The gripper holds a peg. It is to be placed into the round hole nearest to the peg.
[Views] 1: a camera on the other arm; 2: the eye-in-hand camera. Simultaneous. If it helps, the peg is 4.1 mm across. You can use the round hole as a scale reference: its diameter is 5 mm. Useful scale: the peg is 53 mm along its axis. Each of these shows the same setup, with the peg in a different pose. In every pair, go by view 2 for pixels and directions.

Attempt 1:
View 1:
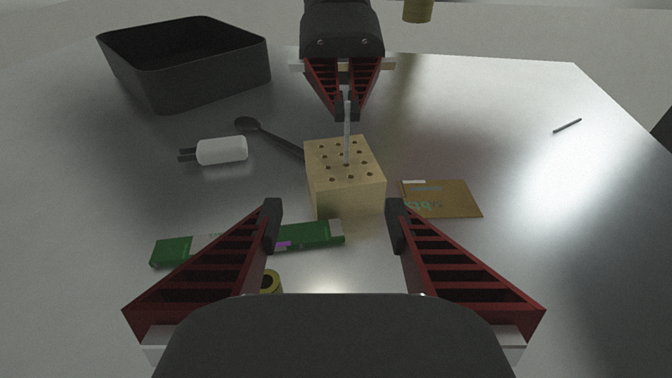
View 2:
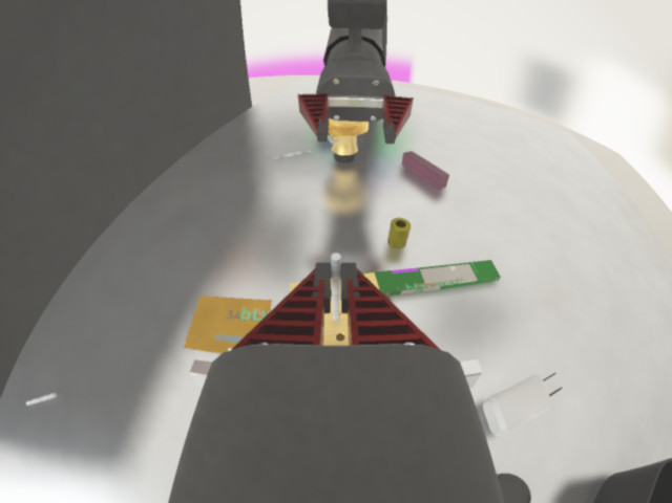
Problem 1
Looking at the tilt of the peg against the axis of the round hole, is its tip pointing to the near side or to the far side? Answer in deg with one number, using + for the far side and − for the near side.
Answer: 0.0
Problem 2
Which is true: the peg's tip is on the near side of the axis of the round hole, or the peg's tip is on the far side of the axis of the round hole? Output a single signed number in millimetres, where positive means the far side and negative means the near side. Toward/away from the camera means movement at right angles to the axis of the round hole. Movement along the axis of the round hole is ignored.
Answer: -2.9
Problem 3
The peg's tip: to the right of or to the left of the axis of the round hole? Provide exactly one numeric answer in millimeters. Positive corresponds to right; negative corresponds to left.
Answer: 0.0
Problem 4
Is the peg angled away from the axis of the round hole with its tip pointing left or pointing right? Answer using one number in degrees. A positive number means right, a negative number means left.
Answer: 0.0
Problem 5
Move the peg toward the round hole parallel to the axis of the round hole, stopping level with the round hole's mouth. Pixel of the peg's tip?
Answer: [336, 318]
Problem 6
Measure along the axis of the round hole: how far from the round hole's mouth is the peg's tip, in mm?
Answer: 0.3 mm

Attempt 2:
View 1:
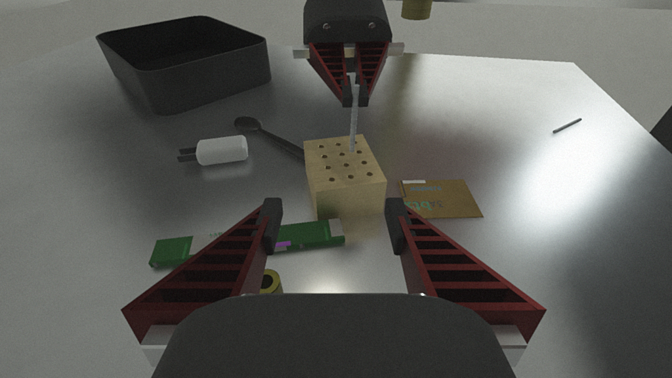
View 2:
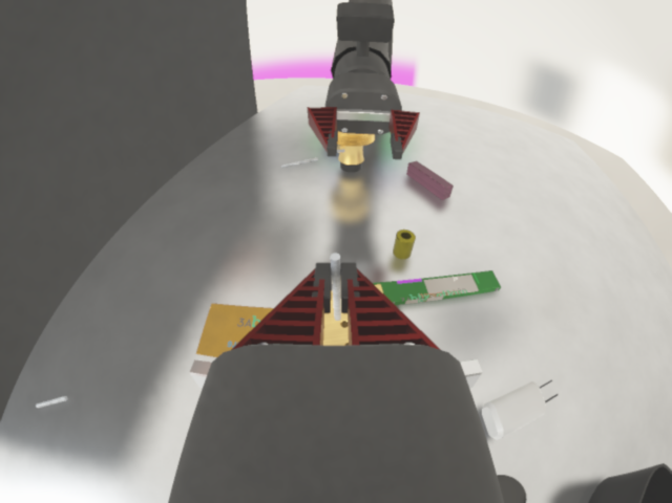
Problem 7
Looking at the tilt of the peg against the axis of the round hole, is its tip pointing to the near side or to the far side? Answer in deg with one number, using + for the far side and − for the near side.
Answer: 0.8
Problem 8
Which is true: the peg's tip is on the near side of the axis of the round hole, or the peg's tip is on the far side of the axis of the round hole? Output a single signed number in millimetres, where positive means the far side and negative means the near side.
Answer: -2.4
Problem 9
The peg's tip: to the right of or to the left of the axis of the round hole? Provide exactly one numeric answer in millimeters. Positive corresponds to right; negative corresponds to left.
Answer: -4.2
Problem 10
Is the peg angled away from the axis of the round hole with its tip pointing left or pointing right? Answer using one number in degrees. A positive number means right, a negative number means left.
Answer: 1.5
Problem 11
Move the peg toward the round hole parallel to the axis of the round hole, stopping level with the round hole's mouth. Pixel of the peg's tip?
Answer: [337, 327]
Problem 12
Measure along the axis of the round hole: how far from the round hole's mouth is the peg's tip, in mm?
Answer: 11.8 mm
